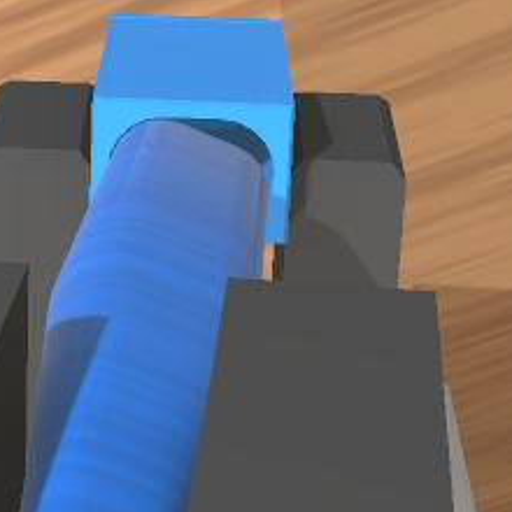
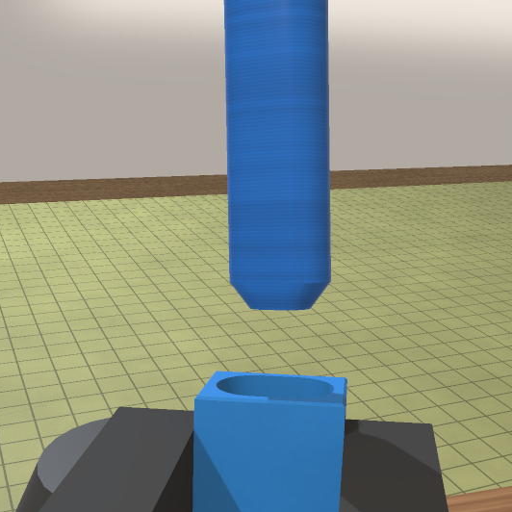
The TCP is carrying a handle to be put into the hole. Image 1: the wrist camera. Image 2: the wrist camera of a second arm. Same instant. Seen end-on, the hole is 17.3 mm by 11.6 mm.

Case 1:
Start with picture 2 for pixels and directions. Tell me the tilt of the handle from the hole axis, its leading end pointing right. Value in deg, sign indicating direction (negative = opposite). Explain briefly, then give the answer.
Leading end at [280, 308]
30 mm back along its center line: [277, 103]
If it were straight, that would be at [286, 101]
The difference has a component of 9.3 px left
At about 6.92 px/mm, that's 9.3 / 6.92 = 1.3 mm
Its rear end leans asin(1.3 / 30) = 2° that way, so its leading end points right
=> 2

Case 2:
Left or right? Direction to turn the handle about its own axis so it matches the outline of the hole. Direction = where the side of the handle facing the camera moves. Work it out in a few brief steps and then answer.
Across its leading end, its midline runs from [252, 307] to [308, 309]
Matched to the hole, that would run from [249, 308] to [311, 308]
So it's rolled about 20° left
=> right

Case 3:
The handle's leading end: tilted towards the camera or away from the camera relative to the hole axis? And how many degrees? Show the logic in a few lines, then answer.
Leading end at [280, 308]
30 mm back along its center line: [277, 103]
If it were straight, that would be at [286, 101]
The difference has a component of 1.4 px away from the camera
At about 0.62 px/mm, that's 1.4 / 0.62 = 2.3 mm
Its rear end leans asin(2.3 / 30) = 4° that way, so its leading end points towards the camera
=> towards, 4 degrees

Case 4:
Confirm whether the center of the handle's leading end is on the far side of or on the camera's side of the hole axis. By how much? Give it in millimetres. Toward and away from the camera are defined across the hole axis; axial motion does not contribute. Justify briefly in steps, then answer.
Picture 2: leading end at [280, 308], hole at [275, 386]
Picture 1: leading end at [191, 171], hole at [190, 172]
Let g be the gap along the axis, d the offset away from picture 2's camera, and s the offset to the right in picture 2
s ≈ 0.4 mm
In picture 2 it looks 11.5 mm out along the axis: 0.97 g + 0.26 d = 11.5
In picture 1 it looks 0.0 mm out along the axis: 0.31 g - 0.95 d - 0.09 s = 0.0
Solving: g = 10.9 mm, d = 3.5 mm
=> far side, 3.5 mm

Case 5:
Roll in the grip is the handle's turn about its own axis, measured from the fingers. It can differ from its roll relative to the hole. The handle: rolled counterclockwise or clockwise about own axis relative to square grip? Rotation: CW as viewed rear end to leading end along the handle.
clockwise
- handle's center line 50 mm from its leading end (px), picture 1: [150, 336]
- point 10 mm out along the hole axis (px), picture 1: [189, 203]
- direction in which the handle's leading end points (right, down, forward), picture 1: [0.05, -0.16, 0.99]
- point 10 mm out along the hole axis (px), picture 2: [277, 318]
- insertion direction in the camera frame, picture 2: [-0.03, 0.99, 0.14]
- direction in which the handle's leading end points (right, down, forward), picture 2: [0.01, 1.00, 0.07]
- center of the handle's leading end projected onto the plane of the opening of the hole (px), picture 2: [278, 380]
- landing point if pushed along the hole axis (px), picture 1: [192, 139]

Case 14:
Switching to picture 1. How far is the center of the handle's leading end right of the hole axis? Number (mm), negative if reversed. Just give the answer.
0.1
